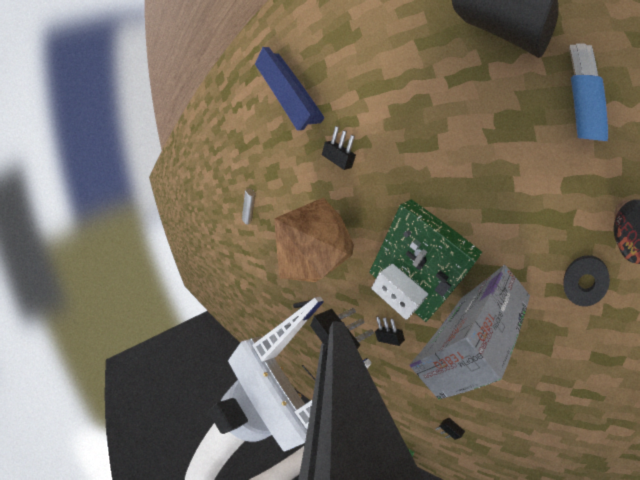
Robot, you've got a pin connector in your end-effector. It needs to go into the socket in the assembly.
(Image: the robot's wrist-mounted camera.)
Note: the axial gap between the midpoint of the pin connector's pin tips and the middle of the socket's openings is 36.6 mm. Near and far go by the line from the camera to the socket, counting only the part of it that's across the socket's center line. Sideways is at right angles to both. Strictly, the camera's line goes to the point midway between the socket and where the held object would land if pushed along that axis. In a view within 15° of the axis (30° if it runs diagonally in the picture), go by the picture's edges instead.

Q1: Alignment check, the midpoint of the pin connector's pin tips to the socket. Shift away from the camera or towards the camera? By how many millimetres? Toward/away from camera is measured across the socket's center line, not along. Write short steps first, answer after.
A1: Leading end at (362, 321), socket at (393, 296)
Gap along the axis ≈ 36.6 mm
Pushed straight in, it lands at (399, 290)
Its miss has a component of 9.0 px towards the camera
Scale that way ≈ 1.08 px/mm
Offset = 9.0 / 1.08 = 8.3 mm
Final answer: away, 8.3 mm

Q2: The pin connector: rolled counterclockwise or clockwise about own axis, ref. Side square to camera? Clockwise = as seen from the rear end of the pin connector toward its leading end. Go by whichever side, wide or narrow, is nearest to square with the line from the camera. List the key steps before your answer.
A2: Across its leading end, its midline runs from (352, 308) to (373, 333)
Square to the camera, that would run from (354, 305) to (370, 336)
So it's rolled about 20° counterclockwise
Final answer: counterclockwise

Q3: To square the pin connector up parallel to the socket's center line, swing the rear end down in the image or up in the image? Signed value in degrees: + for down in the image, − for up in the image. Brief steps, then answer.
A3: Leading end at (362, 321)
20 mm back along its center line: (334, 335)
If it were straight, that would be at (337, 341)
The difference has a component of 6.4 px up in the image
At about 1.95 px/mm, that's 6.4 / 1.95 = 3.3 mm
Its rear end leans asin(3.3 / 20) = 9° that way, so its leading end points down in the image
Final answer: 9

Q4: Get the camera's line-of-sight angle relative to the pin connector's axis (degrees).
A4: 53 degrees

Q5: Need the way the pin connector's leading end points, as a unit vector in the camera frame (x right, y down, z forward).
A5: [0.80, -0.19, 0.57]

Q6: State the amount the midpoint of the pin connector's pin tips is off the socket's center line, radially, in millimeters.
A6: 8.4 mm
